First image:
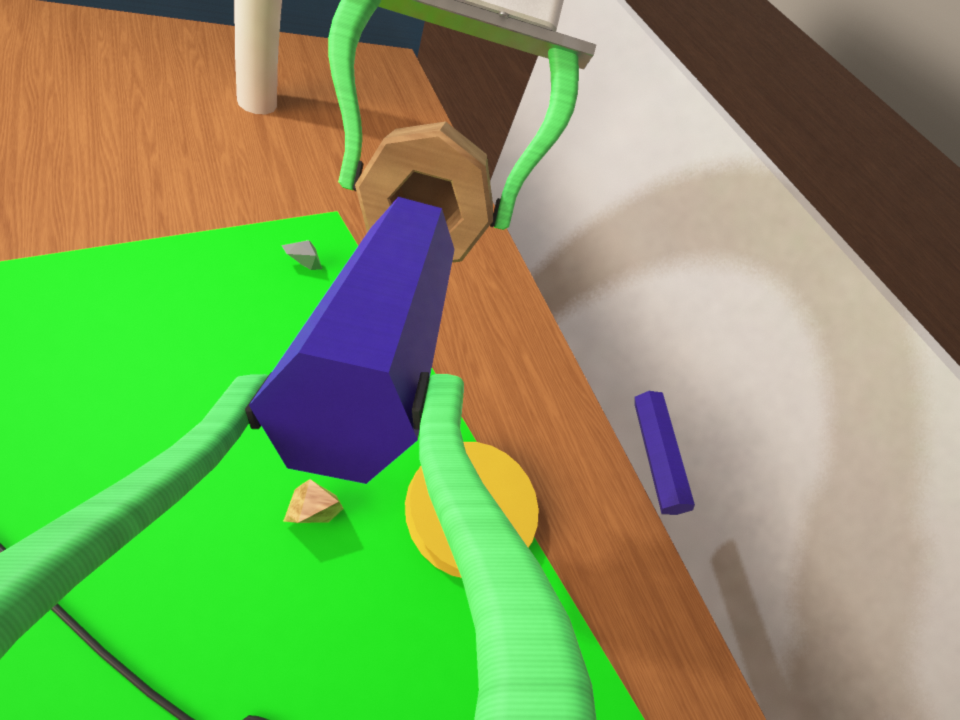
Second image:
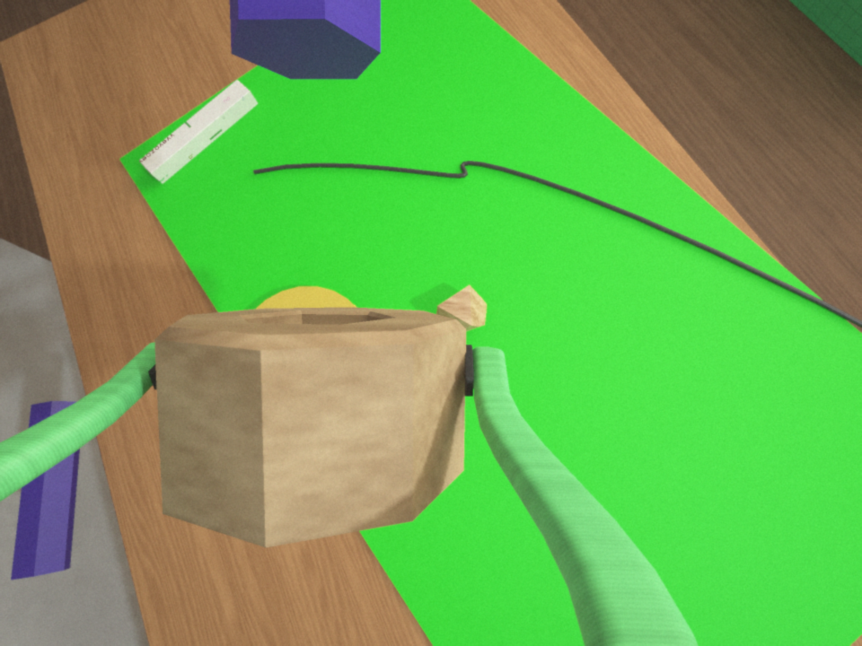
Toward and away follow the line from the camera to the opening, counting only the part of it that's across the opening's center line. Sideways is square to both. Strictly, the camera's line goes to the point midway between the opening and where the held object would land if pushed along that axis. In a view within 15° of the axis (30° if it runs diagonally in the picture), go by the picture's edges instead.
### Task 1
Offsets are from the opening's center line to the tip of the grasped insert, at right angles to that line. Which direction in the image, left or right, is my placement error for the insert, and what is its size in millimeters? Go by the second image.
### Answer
Left, 2.0 mm
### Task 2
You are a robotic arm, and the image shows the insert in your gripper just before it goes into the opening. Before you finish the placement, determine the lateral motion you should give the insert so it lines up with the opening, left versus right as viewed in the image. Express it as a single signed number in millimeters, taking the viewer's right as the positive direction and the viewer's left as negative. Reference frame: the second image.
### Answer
+2.0 mm
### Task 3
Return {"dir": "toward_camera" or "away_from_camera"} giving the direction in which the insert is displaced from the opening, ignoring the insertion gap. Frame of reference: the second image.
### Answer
{"dir": "toward_camera"}
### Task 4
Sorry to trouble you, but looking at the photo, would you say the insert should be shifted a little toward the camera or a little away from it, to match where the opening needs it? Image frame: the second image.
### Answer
away
